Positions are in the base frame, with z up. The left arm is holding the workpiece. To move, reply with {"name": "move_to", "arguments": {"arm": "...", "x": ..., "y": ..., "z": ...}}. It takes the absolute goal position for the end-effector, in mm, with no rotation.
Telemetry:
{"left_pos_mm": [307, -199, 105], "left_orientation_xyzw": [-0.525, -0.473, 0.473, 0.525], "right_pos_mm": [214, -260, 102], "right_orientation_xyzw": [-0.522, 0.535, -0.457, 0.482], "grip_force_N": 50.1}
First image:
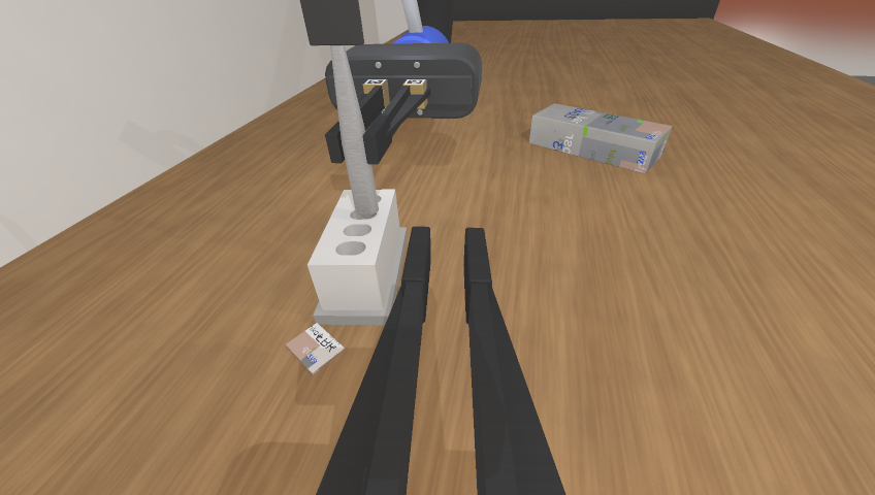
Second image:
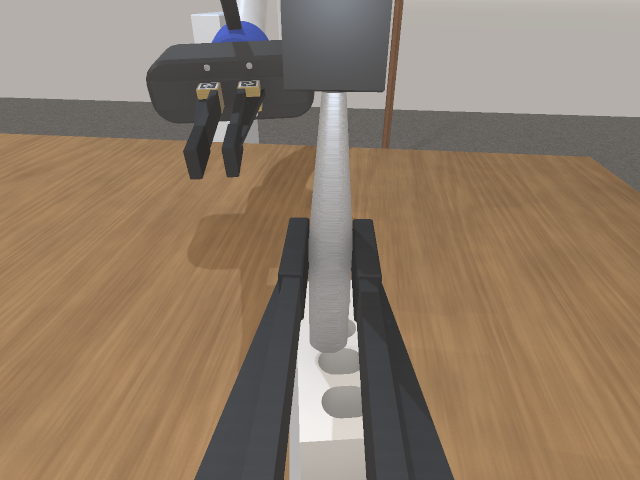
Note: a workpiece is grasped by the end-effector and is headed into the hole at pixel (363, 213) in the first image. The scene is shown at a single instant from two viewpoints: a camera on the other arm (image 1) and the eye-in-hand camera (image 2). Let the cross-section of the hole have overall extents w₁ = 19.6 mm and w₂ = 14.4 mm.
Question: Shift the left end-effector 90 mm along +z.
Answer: {"name": "move_to", "arguments": {"arm": "left", "x": 307, "y": -199, "z": 195}}
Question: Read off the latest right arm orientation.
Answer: [-0.522, 0.535, -0.457, 0.482]
